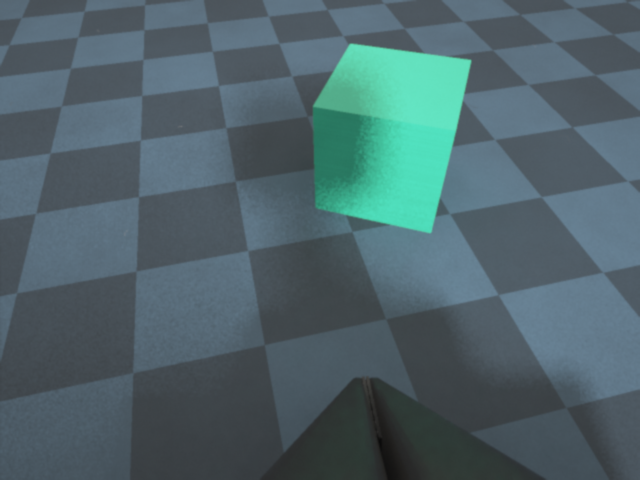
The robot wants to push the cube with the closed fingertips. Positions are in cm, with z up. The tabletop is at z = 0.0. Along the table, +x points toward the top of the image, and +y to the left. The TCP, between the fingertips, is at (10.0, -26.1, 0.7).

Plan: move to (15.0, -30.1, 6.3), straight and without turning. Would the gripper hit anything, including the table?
No
